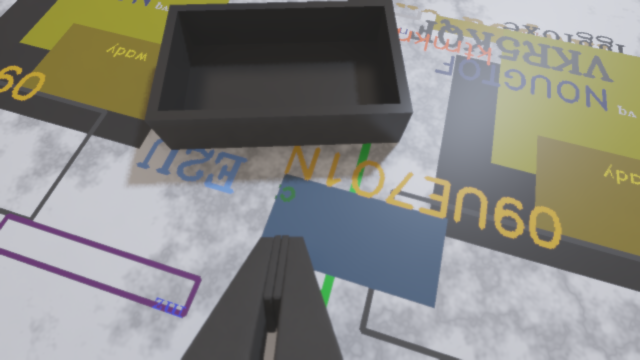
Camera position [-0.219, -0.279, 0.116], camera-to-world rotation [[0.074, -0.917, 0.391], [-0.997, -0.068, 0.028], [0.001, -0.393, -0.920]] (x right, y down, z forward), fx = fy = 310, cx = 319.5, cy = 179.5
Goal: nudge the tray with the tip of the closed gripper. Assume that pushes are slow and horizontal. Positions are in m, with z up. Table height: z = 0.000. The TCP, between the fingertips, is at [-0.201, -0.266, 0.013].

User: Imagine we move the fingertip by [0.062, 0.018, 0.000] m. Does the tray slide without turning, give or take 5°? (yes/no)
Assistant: no
